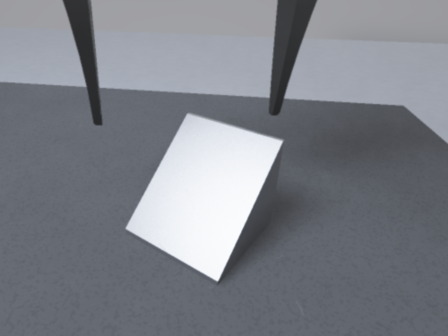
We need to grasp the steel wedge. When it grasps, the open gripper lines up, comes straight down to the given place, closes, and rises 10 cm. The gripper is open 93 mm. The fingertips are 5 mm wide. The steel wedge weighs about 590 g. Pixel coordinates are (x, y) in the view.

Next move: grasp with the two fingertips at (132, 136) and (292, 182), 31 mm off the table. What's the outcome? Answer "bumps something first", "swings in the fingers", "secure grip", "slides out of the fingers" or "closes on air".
secure grip
